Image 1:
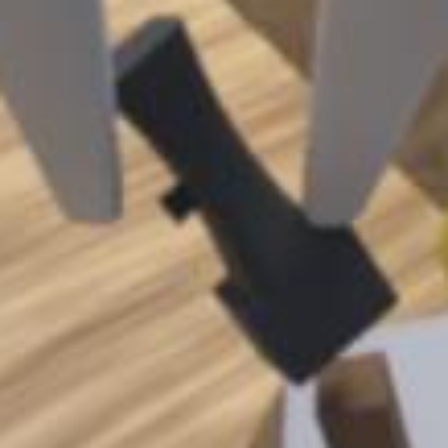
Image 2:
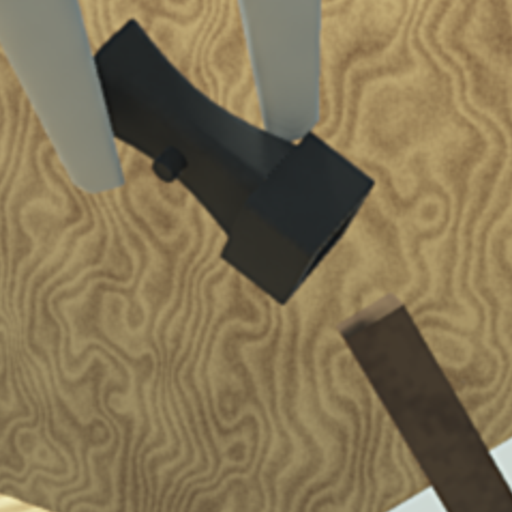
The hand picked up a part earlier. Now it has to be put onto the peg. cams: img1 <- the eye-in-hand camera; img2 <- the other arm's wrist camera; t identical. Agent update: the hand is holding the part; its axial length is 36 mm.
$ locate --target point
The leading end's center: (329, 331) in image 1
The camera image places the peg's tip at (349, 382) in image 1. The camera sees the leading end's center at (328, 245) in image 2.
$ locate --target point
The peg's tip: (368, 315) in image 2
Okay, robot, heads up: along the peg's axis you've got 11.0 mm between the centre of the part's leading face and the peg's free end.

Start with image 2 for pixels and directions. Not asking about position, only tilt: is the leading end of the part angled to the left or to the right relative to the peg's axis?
Right
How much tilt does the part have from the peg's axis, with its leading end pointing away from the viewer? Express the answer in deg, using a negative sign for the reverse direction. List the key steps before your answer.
If it were straight, the part would be seen about 78° from end-on
It's seen about 94° from end-on
Its back end leans 94 - 78 = 16° away from the viewer, so its leading end points toward the viewer
Answer: -16
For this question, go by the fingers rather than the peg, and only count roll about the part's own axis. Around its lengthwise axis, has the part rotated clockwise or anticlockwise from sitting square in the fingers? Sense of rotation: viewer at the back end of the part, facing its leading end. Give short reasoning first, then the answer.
Across its leading end, its midline runs from (295, 284) to (360, 208)
Square in the fingers, that would run from (292, 290) to (364, 200)
So it's rolled about 19° anticlockwise
Answer: Anticlockwise
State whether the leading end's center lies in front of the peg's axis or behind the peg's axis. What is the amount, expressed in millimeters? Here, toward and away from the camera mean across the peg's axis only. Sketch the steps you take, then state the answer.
Image 2: leading end at (328, 245), peg at (368, 315)
Image 1: leading end at (329, 331), peg at (349, 382)
Let g be the gap along the axis, d the offset away from image 2's camera, and s the offset to the right in image 2
s ≈ 0.2 mm
In image 2 it looks 10.0 mm out along the axis: 0.97 g + 0.26 d = 10.0
In image 1 it looks 6.0 mm out along the axis: 0.69 g + 0.7 d - 0.19 s = 6.0
Solving: g = 10.9 mm, d = -2.1 mm
Answer: In front, 2.1 mm
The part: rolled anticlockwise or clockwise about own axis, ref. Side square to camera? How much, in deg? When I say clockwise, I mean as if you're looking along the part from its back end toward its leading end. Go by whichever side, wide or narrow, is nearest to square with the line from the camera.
Anticlockwise, 32 degrees
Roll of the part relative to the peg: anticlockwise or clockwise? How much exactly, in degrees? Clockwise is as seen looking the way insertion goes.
Anticlockwise, 31 degrees
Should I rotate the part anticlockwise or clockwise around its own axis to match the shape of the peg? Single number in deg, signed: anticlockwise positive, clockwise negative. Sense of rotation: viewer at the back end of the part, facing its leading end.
-31
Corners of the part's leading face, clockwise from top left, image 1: (260, 359), (357, 276), (404, 301), (299, 391)
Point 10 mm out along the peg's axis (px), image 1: (330, 323)
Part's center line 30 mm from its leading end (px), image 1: (168, 102)
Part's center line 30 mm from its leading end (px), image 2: (143, 100)
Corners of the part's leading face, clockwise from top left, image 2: (378, 178), (344, 235), (281, 309), (311, 257)
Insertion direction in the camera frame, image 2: [0.52, 0.82, 0.26]
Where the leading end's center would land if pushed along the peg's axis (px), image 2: (372, 318)
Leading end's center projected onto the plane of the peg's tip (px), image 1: (350, 397)
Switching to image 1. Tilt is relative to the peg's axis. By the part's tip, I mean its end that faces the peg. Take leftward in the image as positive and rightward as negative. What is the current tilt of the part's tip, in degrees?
-16°
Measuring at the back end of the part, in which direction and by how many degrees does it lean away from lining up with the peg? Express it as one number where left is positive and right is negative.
+16°
